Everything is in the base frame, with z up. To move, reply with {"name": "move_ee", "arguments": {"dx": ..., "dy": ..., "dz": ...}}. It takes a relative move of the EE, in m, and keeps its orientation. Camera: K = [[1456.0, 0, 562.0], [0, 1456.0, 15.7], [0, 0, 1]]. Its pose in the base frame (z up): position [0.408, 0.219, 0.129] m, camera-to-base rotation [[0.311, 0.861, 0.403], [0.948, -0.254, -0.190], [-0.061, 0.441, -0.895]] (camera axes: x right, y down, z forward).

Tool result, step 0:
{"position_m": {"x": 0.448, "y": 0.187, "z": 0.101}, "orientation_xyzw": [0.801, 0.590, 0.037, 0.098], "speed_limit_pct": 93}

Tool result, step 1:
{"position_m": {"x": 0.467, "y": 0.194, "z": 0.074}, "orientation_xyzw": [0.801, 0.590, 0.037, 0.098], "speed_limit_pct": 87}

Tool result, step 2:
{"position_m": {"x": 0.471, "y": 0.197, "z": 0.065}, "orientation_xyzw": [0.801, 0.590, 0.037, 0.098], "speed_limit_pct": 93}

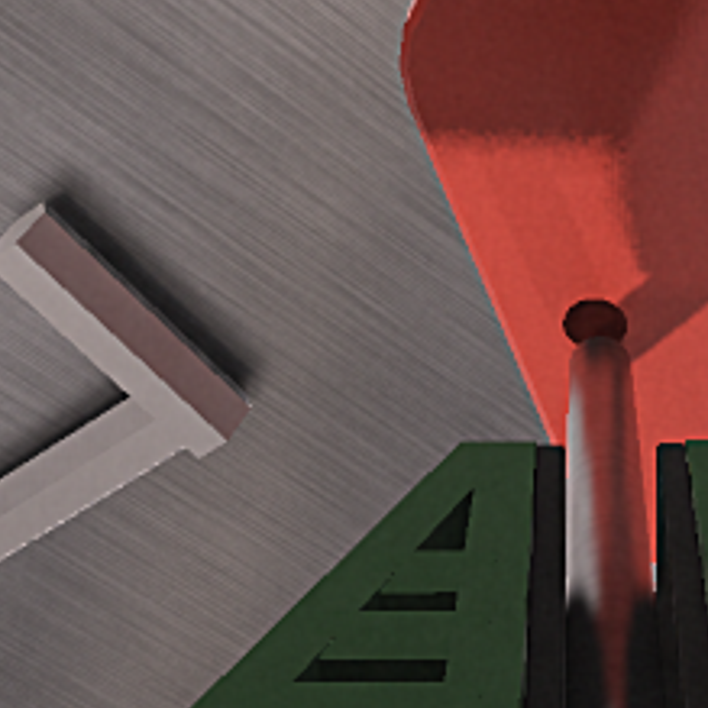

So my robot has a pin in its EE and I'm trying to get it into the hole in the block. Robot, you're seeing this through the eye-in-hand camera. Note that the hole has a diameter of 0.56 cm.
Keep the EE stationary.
{"name": "move_ee", "arguments": {"dx": 0.000, "dy": 0.000, "dz": 0.000}}

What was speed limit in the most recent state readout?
93%

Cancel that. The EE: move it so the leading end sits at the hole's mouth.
{"name": "move_ee", "arguments": {"dx": -0.003, "dy": 0.000, "dz": -0.002}}
